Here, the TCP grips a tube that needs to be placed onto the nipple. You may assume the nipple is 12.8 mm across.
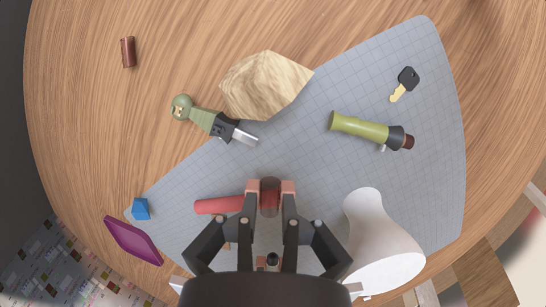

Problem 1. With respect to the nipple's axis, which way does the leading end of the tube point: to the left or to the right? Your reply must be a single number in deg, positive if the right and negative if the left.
0
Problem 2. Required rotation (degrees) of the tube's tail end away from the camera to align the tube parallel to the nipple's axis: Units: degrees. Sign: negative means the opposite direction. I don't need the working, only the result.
0
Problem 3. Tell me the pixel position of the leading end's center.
(269, 211)
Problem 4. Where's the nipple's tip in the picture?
(272, 255)
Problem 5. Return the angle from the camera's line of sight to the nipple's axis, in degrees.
32°
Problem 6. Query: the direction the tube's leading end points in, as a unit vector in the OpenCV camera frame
[-0.04, 0.88, 0.47]
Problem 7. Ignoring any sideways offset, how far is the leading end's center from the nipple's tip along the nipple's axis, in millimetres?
69 mm
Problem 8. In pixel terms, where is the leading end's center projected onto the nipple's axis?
(276, 211)
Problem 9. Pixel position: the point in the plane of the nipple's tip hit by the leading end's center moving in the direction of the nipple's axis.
(267, 255)
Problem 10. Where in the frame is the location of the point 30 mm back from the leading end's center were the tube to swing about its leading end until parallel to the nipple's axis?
(270, 182)
